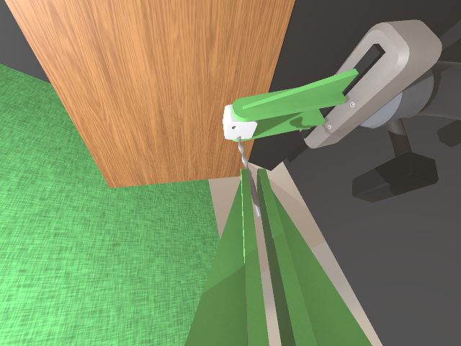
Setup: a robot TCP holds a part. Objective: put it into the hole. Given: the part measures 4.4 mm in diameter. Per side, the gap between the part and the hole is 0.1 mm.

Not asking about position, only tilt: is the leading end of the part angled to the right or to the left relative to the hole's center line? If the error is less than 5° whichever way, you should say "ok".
left
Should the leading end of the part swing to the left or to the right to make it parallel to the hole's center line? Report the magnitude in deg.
6° right
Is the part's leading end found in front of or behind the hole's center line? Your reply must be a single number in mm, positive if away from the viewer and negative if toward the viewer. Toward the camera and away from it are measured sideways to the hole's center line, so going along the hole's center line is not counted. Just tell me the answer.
-2
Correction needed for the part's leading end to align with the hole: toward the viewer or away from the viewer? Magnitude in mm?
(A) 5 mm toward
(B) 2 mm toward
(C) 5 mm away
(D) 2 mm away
D
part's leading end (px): (238, 137)
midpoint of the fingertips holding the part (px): (252, 175)
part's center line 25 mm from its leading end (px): (246, 165)
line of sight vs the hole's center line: 56°
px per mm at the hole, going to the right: 1.2
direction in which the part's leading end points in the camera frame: [-0.22, -0.90, 0.37]
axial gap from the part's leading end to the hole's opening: 11 mm
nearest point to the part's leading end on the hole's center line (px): (236, 139)
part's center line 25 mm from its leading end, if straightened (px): (242, 166)
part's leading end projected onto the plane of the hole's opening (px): (236, 125)
